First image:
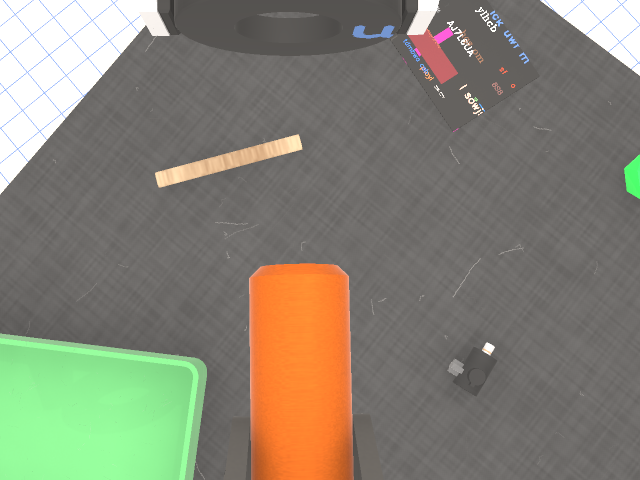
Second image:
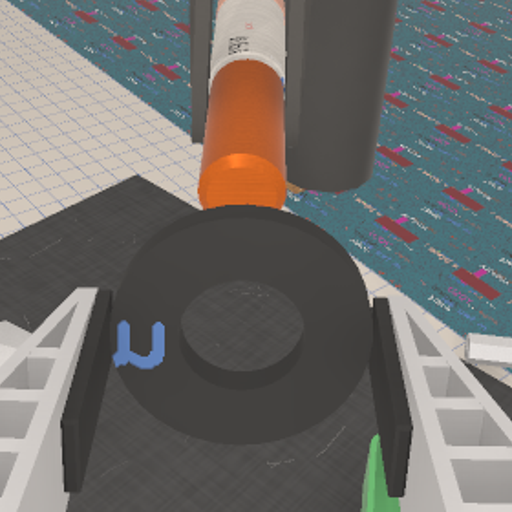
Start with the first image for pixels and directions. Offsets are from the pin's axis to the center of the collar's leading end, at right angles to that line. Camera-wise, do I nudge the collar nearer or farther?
farther
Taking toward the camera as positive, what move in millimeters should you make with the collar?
-5 mm
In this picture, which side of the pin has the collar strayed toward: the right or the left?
It has strayed toward the left.
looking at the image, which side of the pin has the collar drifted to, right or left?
left
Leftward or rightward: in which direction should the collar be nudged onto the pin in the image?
Rightward
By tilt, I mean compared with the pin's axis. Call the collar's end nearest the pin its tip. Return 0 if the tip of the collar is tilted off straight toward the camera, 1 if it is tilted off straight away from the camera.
1
